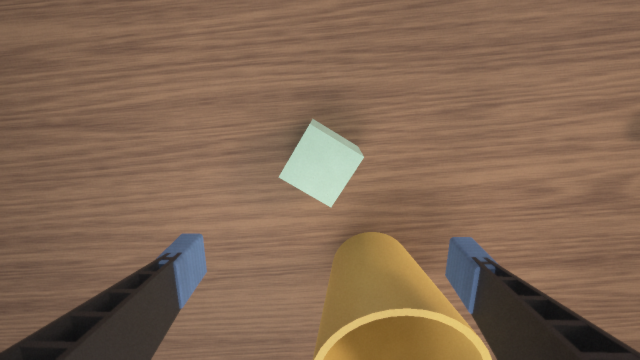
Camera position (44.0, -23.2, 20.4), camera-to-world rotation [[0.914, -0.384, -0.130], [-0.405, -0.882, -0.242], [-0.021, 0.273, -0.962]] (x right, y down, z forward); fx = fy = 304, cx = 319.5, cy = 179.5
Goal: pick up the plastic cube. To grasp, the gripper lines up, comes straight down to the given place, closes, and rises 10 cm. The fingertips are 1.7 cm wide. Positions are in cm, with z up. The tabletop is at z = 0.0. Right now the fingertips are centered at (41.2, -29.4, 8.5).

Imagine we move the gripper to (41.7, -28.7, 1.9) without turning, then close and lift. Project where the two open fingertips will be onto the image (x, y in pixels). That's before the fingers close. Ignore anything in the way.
(244, 189) and (411, 191)

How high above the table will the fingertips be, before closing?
1.9 cm

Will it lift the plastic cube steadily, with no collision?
No
